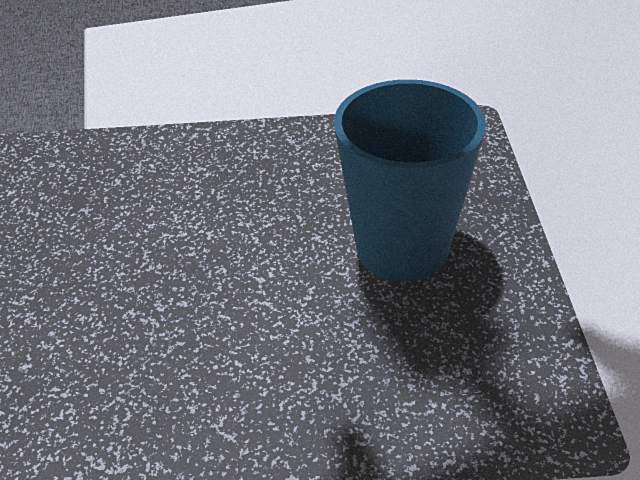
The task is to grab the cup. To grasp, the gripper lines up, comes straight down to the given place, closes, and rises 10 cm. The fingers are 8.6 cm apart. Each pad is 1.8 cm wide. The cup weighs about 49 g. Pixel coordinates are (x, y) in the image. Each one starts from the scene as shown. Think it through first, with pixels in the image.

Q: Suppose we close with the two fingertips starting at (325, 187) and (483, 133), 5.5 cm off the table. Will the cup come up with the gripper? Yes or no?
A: Way in: clear.
The fingers overlap it by 2.5 cm from their tips.
Width at the pads: 6.6 cm
Once gripped, the pads press on it head-on.
Weight: about 49 g
Center of mass: (405, 192), 0.3 cm horizontally from the middle of where it's gripped
The pads can hold that.
Answer: Yes

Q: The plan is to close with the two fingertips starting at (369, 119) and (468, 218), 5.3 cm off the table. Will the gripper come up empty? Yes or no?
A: Way in: clear.
The fingers overlap it by 2.7 cm from their tips.
Width at the pads: 6.6 cm
Once gripped, the pads press on it about 5° from head-on.
Weight: about 49 g
Center of mass: (405, 192), 0.5 cm horizontally from the middle of where it's gripped
The pads can hold that.
Answer: No

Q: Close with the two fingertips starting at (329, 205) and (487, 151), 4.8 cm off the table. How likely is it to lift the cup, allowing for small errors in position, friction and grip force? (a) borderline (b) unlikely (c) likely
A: Way in: clear.
The fingers overlap it by 3.2 cm from their tips.
Width at the pads: 6.4 cm
Once gripped, the pads press on it about 5° from head-on.
Weight: about 49 g
Center of mass: (405, 192), 0.2 cm horizontally from the middle of where it's gripped
The pads can hold that.
Answer: c
